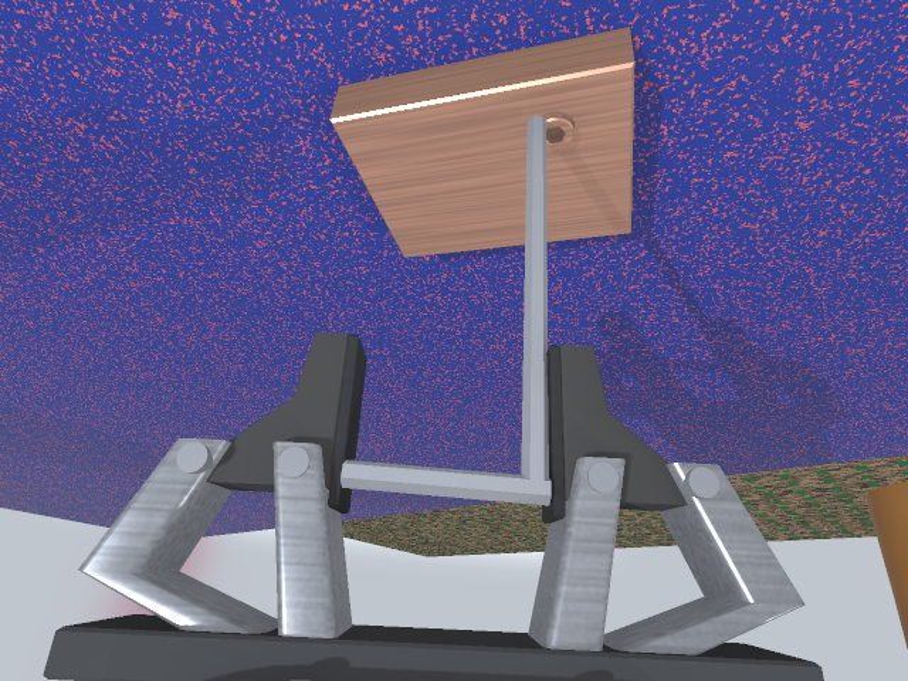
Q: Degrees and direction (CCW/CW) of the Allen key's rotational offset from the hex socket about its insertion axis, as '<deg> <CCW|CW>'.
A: 16.9 CW
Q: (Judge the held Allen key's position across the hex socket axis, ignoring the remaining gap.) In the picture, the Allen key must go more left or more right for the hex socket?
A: More right
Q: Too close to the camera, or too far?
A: Too close.
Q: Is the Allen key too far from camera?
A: No
